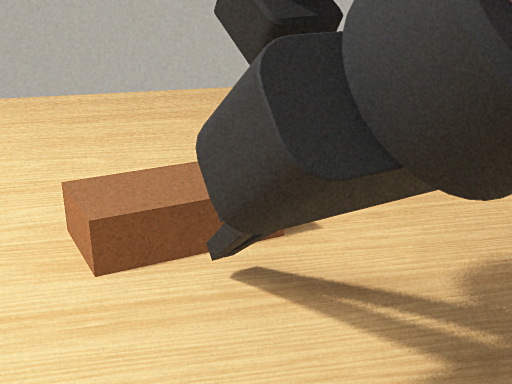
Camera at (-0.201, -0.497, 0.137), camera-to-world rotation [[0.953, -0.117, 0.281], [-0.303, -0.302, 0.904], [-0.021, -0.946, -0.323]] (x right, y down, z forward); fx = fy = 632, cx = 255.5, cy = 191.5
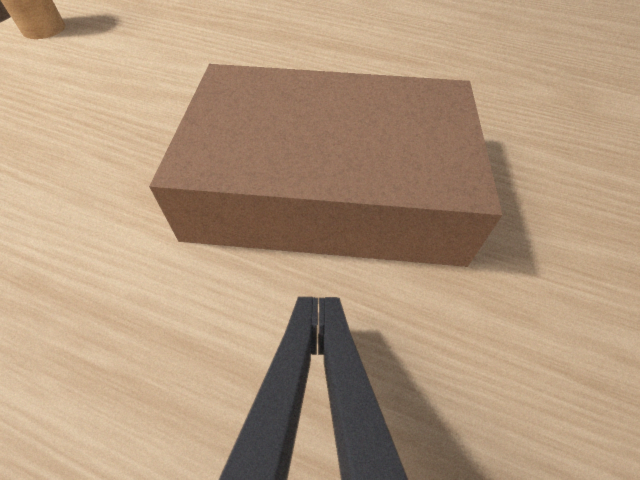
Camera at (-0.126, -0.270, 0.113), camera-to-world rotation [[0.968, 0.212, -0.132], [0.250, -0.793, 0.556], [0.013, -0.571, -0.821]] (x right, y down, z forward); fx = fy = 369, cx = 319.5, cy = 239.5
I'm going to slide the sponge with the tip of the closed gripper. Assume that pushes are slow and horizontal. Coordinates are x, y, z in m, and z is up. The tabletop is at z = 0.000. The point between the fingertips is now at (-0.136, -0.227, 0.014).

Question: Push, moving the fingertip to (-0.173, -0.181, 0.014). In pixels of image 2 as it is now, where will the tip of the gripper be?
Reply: (254, 175)

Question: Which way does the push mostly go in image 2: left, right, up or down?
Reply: up

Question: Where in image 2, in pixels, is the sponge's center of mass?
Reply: (329, 158)

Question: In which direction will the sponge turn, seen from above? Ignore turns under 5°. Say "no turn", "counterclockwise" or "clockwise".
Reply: clockwise
